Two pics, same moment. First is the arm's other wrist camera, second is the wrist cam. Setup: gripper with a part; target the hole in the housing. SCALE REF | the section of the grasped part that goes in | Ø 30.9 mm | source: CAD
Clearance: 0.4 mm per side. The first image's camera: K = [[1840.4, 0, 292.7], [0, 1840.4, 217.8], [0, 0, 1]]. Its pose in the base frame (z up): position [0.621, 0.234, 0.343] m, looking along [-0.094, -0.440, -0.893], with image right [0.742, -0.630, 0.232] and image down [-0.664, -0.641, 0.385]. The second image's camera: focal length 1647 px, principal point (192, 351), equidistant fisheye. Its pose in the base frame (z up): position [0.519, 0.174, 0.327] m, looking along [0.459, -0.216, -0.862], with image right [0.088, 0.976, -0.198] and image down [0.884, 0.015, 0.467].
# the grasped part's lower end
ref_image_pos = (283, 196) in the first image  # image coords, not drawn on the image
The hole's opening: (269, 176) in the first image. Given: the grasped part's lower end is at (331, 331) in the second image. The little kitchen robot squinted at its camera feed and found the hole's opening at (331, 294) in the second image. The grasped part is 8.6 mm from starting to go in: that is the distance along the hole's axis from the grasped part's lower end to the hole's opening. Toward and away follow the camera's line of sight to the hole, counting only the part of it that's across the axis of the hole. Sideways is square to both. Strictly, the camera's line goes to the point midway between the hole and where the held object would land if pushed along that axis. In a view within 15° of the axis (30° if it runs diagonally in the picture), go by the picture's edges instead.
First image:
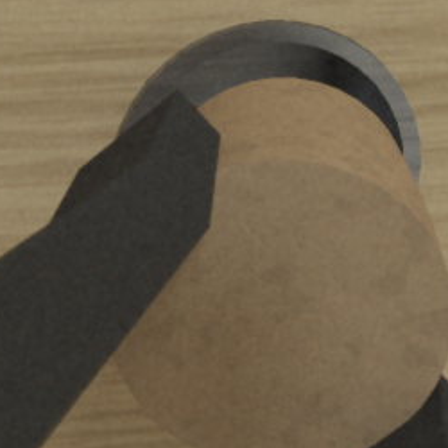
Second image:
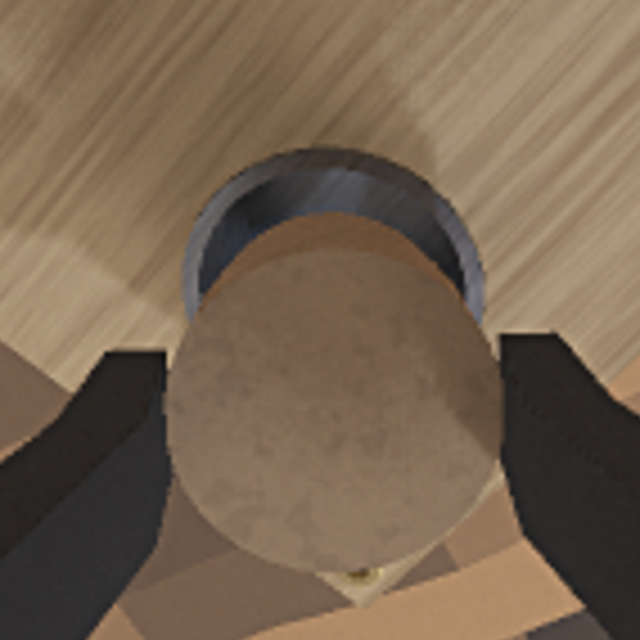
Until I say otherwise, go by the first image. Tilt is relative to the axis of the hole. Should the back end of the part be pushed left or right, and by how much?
Right, 12°

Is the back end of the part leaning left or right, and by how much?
Left, 12°

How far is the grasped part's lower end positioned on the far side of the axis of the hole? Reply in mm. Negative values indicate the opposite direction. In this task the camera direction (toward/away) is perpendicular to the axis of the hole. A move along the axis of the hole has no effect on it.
-1

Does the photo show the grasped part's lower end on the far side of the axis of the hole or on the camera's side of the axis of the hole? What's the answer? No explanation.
Camera's side
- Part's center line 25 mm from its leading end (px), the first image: (280, 299)
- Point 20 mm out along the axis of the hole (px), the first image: (311, 246)
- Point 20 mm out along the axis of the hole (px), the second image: (307, 376)
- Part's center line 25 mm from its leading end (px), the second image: (334, 402)
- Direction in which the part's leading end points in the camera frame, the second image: [0.07, -0.29, 0.95]
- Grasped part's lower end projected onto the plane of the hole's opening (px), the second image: (340, 297)
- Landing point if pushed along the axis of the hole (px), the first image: (265, 167)

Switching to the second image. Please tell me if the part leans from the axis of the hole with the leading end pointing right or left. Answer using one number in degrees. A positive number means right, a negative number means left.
-5

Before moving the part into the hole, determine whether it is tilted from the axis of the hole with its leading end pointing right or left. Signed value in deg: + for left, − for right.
5
